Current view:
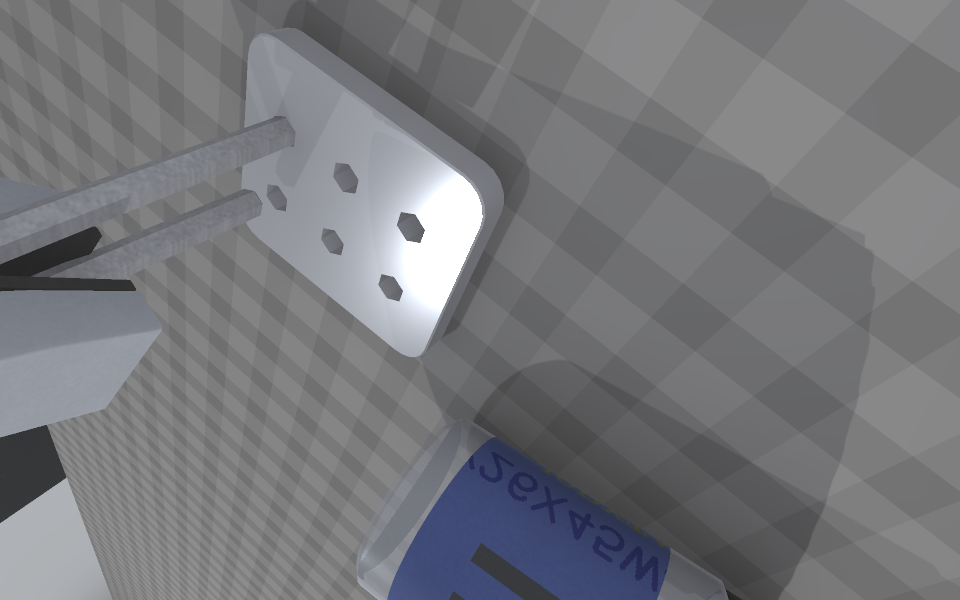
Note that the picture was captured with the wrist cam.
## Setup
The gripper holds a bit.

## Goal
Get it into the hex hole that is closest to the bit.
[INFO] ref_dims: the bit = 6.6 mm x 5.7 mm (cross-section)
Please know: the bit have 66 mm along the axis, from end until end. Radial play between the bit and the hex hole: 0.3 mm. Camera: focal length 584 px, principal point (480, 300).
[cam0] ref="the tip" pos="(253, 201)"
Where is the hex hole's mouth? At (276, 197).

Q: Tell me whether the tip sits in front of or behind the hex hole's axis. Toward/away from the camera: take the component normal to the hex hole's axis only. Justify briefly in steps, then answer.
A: Tip at (253, 201), hex hole at (276, 197)
Gap along the axis ≈ 6.9 mm
Pushed straight in, it lands at (277, 190)
Its miss has a component of 4.5 px toward the viewer
Scale that way ≈ 2.44 px/mm
Offset = 4.5 / 2.44 = 1.8 mm
Answer: in front
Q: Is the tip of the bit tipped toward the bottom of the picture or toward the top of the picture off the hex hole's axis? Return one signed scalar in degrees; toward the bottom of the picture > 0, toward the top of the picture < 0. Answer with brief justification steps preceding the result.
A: Tip at (253, 201)
30 mm back along its center line: (125, 257)
If it were straight, that would be at (125, 261)
The difference has a component of 3.6 px toward the top of the picture
At about 5.7 px/mm, that's 3.6 / 5.7 = 0.6 mm
Its tail end leans asin(0.6 / 30) = 1° that way, so its tip points toward the bottom of the picture
Answer: 1
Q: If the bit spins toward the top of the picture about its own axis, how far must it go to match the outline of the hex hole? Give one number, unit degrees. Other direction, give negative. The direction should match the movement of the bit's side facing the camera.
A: 3
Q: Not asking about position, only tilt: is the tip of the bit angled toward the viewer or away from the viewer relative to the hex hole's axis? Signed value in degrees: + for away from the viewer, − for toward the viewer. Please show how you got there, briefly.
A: If it were straight, the bit would be seen about 59° from end-on
It's seen about 57° from end-on
Its tail end leans 59 - 57 = 2° toward the viewer, so its tip points away from the viewer
Answer: 2
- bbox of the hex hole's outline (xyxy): [266, 184, 287, 211]
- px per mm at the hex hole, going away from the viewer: 2.4
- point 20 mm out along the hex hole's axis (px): (202, 233)
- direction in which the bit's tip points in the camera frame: [0.52, -0.47, 0.72]
